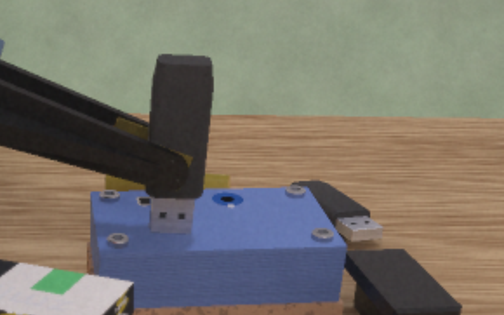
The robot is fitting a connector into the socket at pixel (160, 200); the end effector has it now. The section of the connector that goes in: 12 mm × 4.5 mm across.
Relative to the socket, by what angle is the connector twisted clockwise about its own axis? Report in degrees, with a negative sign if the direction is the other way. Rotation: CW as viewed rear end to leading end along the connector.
4
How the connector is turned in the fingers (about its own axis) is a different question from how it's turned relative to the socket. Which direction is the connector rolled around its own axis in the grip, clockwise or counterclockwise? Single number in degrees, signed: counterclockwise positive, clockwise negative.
0
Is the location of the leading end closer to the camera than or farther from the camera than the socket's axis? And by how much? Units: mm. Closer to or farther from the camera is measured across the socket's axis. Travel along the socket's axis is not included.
20.5 mm closer
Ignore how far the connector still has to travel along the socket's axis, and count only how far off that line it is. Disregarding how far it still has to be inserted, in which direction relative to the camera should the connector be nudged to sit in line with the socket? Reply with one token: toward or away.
away
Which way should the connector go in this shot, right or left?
It should go left.
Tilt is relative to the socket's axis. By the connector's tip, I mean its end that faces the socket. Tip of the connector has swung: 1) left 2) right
1
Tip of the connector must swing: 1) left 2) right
2
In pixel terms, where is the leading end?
(170, 230)
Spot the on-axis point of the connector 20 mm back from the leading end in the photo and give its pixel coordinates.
(175, 165)
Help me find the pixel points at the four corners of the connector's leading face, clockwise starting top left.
(148, 225), (190, 227), (191, 234), (149, 233)
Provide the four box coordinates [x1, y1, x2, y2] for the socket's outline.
[138, 196, 182, 204]
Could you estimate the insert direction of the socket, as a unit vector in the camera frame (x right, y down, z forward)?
[-0.02, 0.88, 0.48]
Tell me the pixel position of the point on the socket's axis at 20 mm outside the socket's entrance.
(163, 138)
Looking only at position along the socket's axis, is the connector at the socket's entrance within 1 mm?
yes
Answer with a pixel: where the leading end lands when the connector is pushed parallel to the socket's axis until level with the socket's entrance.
(170, 231)
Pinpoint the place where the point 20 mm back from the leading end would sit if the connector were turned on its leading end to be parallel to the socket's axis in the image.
(173, 164)
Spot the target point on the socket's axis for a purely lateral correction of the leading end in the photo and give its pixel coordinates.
(160, 199)
